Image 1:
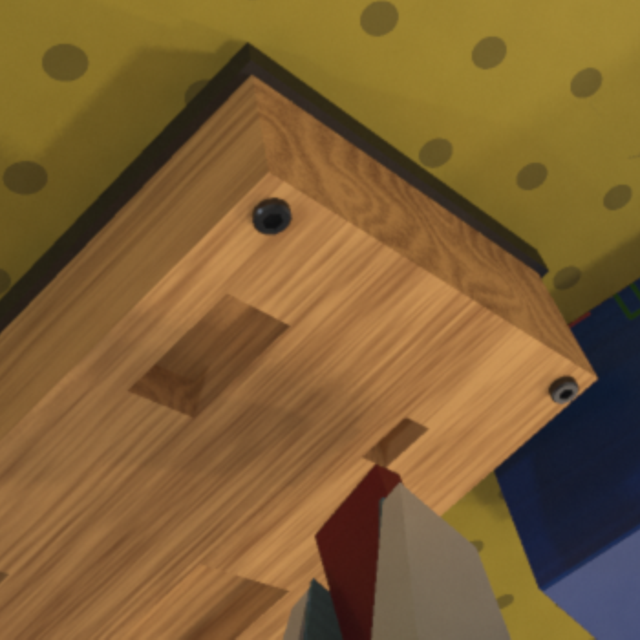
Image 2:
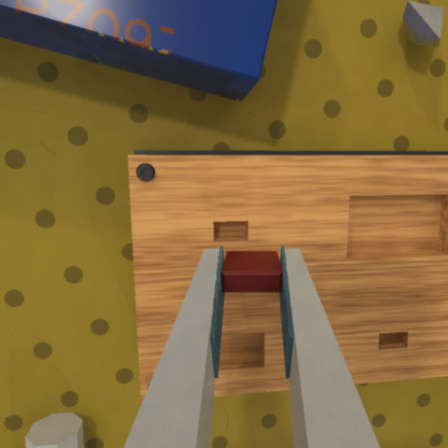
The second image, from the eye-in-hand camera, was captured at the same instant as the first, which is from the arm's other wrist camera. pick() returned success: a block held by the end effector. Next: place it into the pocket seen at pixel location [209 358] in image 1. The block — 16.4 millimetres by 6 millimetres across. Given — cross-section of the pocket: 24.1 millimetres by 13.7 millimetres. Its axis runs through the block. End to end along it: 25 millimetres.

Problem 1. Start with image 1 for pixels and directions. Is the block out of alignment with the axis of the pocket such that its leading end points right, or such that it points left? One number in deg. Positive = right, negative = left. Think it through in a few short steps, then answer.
Leading end at [355, 499]
10 mm back along its center line: [374, 554]
If it were straight, that would be at [368, 560]
The difference has a component of 6.8 px right
At about 6.17 px/mm, that's 6.8 / 6.17 = 1.1 mm
Its rear end leans asin(1.1 / 10) = 6° that way, so its leading end points left
So: -6
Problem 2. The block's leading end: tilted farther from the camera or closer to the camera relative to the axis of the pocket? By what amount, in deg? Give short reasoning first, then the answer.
Leading end at [355, 499]
10 mm back along its center line: [374, 554]
If it were straight, that would be at [368, 560]
The difference has a component of 3.4 px closer to the camera
At about 3.57 px/mm, that's 3.4 / 3.57 = 1.0 mm
Its rear end leans asin(1.0 / 10) = 6° that way, so its leading end points farther from the camera
So: 6° farther
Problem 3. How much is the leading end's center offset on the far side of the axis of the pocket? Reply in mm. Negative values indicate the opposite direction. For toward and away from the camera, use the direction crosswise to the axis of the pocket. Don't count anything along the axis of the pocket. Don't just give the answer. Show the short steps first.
Image 1: leading end at [355, 499], pocket at [209, 358]
Image 2: leading end at [252, 259], pocket at [232, 352]
Let g be the gap along the axis, d the offset away from image 1's camera, and s the offset to the right in image 1
s ≈ 20.7 mm
In image 1 it looks 26.2 mm out along the axis: 0.76 g + 0.65 d - 0.06 s = 26.2
In image 2 it looks -27.1 mm out along the axis: 0.48 g - 0.54 d - 0.69 s = -27.1
Solving: g = 9.0 mm, d = 31.7 mm
So: +31.7
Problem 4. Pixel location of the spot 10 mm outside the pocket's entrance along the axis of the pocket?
[212, 413]
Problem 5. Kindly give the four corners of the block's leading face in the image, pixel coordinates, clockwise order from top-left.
[374, 464], [390, 471], [336, 534], [320, 528]
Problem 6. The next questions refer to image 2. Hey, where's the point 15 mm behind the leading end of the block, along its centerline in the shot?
[252, 272]
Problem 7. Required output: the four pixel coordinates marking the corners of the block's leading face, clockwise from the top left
[229, 253], [274, 253], [274, 265], [229, 265]
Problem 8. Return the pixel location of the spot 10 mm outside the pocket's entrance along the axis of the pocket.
[234, 366]
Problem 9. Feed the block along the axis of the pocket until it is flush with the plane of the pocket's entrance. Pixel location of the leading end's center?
[248, 252]
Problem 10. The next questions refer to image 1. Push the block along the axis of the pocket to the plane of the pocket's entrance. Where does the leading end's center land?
[345, 450]
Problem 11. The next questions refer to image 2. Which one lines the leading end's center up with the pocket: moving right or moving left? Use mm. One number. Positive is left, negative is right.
+16.1
